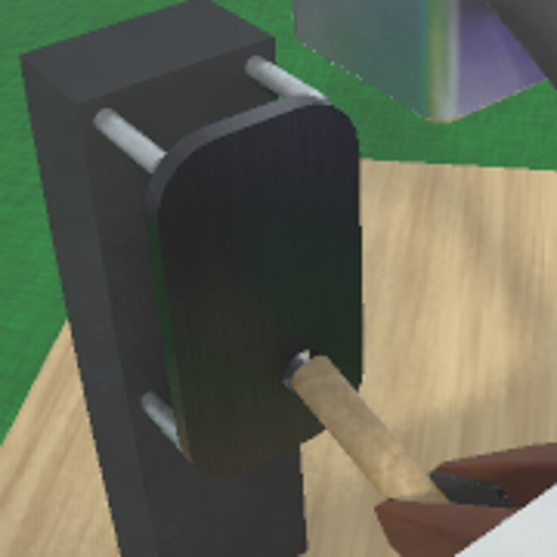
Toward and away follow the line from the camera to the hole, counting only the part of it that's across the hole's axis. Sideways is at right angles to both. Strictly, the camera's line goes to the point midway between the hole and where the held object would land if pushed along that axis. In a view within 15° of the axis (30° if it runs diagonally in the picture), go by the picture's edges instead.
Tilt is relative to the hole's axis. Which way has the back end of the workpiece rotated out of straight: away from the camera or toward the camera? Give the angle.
Away from the camera, 13°
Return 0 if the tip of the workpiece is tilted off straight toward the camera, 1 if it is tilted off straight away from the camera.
0
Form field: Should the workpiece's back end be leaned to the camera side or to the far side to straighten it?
The back end should be leaned 13° to the camera side.
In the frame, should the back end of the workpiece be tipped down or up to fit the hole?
up
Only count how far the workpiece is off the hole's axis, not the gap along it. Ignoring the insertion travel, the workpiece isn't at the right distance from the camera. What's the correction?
Move it farther from the camera.
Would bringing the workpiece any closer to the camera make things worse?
Yes
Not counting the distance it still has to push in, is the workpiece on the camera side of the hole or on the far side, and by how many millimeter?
On the camera side, 2 mm.
